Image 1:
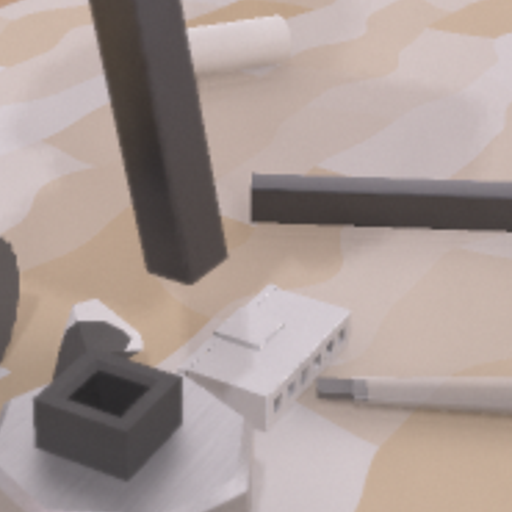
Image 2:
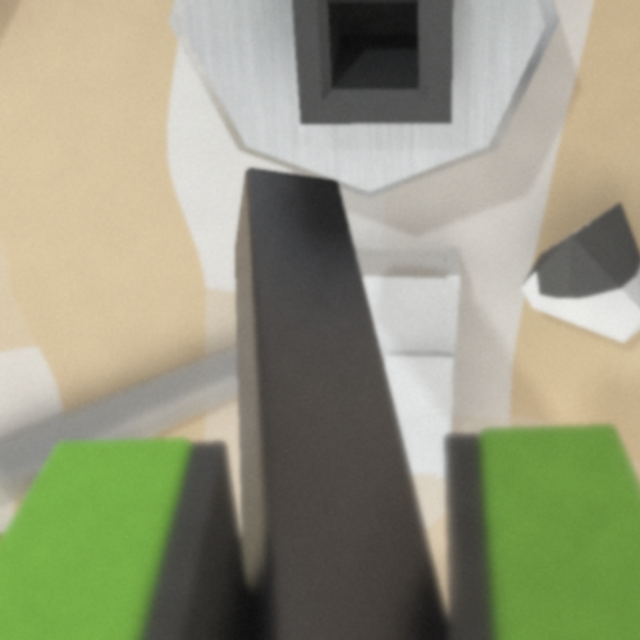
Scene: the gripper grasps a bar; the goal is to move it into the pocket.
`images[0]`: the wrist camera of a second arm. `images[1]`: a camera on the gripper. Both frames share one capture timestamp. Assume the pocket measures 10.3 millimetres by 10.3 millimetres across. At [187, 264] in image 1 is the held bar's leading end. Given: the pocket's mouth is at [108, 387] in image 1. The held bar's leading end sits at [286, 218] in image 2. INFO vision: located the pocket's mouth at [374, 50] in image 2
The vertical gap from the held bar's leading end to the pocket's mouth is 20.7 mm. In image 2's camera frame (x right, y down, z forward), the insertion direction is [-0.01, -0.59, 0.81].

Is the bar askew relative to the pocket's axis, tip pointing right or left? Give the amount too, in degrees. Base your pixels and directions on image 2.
left, 7°

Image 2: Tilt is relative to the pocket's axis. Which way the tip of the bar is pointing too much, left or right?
It points too much to the left.

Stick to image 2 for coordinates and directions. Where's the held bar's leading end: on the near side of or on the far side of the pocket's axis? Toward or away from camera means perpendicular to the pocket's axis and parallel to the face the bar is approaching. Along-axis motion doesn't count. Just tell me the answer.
far side

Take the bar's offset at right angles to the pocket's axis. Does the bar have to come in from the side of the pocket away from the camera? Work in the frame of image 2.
Yes

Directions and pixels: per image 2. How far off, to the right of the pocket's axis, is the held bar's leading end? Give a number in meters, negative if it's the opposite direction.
-0.0071

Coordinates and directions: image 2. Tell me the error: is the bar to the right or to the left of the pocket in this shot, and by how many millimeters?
To the left, 7.1 millimeters

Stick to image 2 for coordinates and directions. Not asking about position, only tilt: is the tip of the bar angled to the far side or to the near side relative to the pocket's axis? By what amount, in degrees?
far side, 8°

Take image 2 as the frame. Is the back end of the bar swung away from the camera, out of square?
No

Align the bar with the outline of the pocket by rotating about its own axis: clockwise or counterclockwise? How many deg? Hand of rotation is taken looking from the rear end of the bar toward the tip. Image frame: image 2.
counterclockwise, 12°
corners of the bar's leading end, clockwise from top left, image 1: [144, 271], [184, 243], [230, 256], [190, 286]
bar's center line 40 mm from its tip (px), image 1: [142, 37]
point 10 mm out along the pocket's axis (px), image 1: [106, 336]
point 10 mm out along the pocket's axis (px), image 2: [371, 82]
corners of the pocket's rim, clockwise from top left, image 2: [326, 5], [418, 5], [419, 92], [331, 93]
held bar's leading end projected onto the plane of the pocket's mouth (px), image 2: [301, 137]
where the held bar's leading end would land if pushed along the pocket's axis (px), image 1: [186, 371]

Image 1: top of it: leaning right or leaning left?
left

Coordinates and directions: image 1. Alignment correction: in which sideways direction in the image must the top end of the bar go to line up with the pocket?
Right
